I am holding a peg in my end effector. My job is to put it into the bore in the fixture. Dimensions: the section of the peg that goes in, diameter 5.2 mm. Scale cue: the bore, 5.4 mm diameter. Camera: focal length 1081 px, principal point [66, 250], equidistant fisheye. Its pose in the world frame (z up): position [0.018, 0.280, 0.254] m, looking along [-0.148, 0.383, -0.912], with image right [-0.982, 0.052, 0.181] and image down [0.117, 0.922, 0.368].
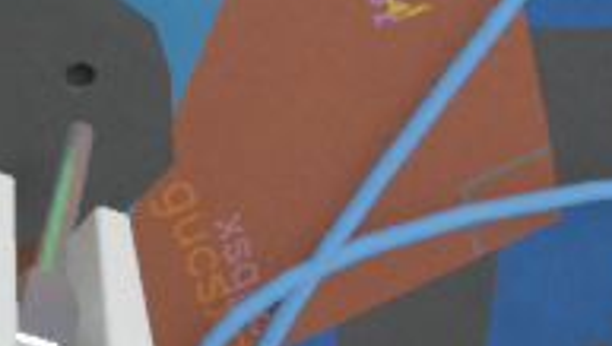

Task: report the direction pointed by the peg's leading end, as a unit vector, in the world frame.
[-0.30, -0.20, -0.93]
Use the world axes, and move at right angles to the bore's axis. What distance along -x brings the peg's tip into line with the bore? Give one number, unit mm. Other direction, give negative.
1.7
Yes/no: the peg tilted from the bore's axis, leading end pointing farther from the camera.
Yes
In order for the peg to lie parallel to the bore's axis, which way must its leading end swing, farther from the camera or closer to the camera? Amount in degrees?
8° closer
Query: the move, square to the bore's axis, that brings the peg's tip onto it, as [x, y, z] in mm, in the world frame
[-1.7, -1.1, 0.5]
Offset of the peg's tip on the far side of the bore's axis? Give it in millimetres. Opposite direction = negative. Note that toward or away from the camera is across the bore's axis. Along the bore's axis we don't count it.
0.9
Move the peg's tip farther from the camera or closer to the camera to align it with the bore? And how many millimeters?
0.9 mm closer
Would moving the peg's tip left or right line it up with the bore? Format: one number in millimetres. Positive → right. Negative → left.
1.9
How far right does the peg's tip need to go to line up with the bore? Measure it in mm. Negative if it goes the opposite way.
1.9
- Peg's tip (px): [79, 134]
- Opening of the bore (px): [79, 77]
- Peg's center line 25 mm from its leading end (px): [61, 210]
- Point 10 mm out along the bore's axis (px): [84, 106]
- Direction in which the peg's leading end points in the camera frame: [0.12, -0.56, 0.82]
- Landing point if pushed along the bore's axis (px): [70, 83]
